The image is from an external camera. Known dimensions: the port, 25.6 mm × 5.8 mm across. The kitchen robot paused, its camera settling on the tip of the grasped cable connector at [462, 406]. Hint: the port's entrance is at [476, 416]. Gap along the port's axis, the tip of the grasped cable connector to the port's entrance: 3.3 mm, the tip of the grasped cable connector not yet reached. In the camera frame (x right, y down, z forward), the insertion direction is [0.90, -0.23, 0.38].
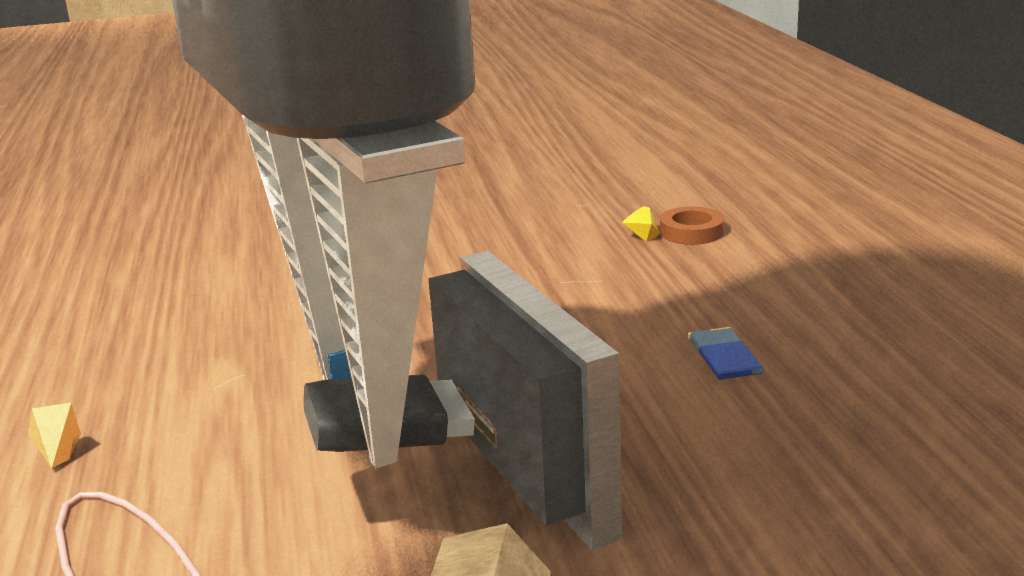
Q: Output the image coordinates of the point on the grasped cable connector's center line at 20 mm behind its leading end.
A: [396, 410]
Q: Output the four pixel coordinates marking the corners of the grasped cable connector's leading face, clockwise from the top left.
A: [452, 379], [475, 418], [474, 435], [450, 395]
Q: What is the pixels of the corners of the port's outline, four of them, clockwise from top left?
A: [458, 389], [494, 428], [495, 445], [460, 406]
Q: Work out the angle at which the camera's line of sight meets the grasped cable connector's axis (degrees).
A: 74
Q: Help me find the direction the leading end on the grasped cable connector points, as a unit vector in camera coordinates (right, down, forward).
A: [0.94, -0.02, 0.33]
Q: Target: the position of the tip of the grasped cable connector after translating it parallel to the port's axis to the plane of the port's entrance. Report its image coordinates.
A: [473, 403]
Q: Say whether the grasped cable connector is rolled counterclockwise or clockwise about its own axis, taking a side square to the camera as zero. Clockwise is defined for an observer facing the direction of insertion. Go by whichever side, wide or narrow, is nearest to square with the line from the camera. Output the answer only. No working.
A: Clockwise
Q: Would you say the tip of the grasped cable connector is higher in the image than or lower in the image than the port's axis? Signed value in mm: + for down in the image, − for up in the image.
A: -4.0
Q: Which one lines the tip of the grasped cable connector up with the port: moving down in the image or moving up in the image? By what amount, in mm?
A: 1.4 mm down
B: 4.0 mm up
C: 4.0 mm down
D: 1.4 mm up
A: C
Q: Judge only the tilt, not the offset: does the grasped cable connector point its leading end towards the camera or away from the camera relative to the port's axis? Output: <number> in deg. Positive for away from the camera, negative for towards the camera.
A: -2
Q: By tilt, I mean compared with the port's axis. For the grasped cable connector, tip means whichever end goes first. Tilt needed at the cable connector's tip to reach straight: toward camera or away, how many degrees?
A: Away, 2°
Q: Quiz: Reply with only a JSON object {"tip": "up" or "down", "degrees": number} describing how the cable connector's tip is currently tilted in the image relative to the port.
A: {"tip": "down", "degrees": 12}
